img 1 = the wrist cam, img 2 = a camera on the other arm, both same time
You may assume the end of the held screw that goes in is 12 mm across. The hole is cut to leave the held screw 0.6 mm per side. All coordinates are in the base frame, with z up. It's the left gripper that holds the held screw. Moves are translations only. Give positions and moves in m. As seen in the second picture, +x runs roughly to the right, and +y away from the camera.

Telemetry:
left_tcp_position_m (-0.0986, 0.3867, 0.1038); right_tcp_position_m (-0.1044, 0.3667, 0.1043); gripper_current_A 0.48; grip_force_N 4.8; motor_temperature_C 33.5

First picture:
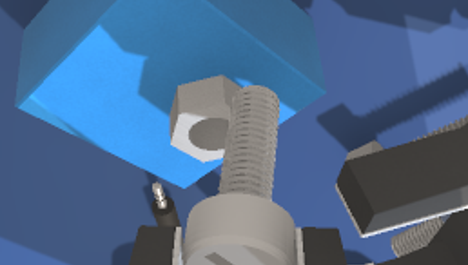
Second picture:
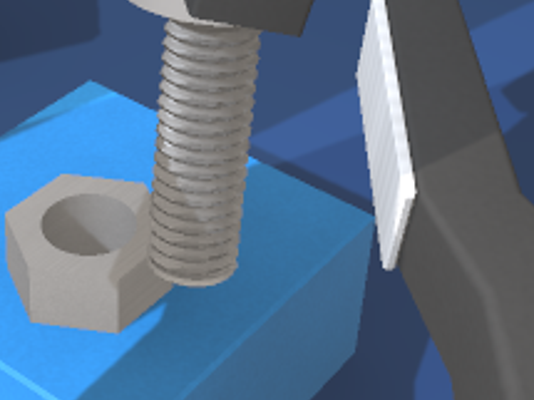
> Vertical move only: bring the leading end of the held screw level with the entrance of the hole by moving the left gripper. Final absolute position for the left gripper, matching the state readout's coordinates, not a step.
(-0.0986, 0.3867, 0.1026)
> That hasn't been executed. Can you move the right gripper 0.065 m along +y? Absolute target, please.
(-0.1044, 0.4317, 0.1043)
